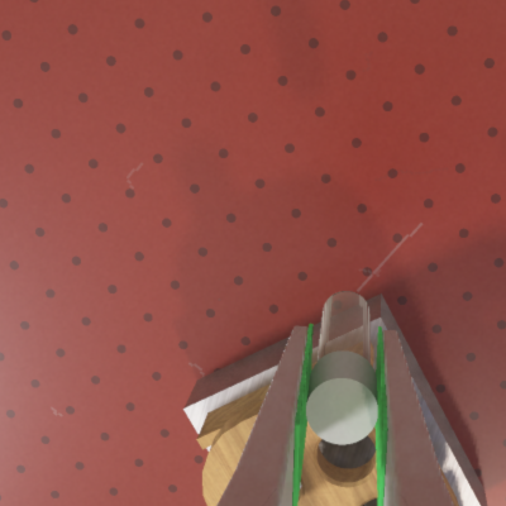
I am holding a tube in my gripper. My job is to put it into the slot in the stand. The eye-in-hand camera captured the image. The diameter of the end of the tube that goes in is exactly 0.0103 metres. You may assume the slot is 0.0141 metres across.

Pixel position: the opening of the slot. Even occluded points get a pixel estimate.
x=346, y=457
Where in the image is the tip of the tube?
x=346, y=311
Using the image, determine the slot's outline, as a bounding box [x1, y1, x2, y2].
[316, 429, 376, 484]
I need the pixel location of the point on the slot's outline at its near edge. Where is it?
x=349, y=429
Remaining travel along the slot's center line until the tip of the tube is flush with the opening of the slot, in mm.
3 mm
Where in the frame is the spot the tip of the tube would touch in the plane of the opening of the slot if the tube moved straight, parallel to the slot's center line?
x=346, y=307
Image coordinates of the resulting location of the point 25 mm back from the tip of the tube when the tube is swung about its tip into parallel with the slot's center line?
x=340, y=353
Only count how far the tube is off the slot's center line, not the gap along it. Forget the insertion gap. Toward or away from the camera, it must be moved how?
Away from the camera
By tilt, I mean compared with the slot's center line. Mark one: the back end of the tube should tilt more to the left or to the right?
left
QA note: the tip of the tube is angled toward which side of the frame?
Left
